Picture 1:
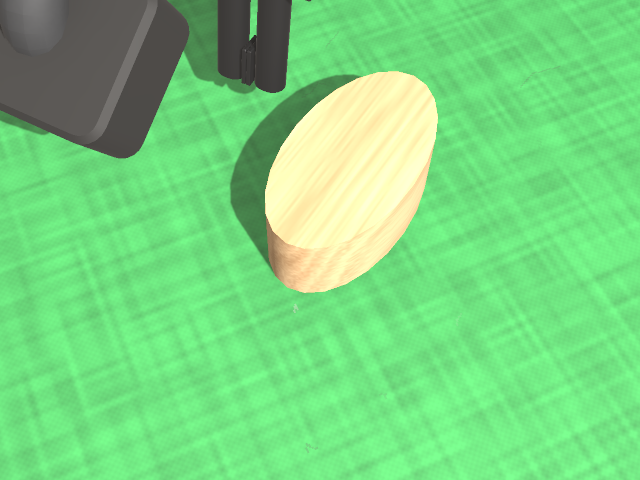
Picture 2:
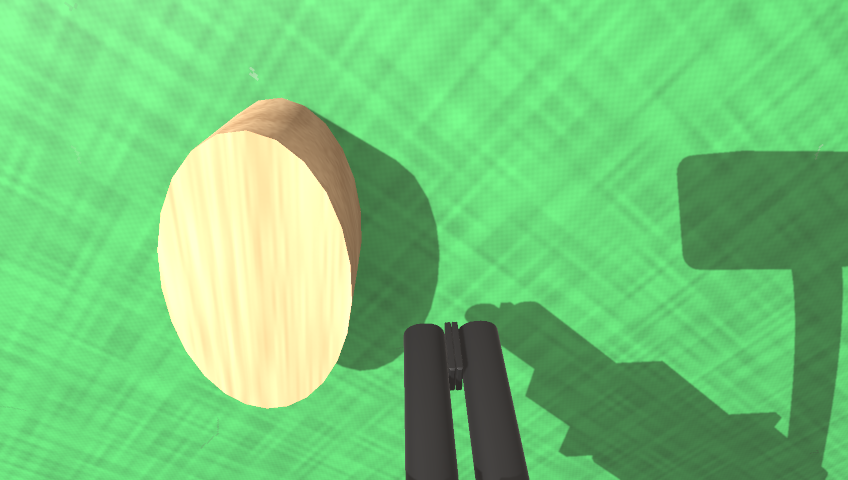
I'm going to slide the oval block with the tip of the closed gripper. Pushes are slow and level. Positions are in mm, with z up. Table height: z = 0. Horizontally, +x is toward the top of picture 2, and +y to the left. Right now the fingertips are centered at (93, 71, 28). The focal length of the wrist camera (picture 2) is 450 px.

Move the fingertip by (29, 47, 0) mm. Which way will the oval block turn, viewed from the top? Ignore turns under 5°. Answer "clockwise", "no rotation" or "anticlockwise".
anticlockwise

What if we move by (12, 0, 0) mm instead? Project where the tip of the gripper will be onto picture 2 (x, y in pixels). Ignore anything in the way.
(451, 301)

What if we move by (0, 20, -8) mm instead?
(386, 317)

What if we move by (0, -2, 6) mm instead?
(460, 346)

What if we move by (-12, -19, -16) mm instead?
(498, 328)
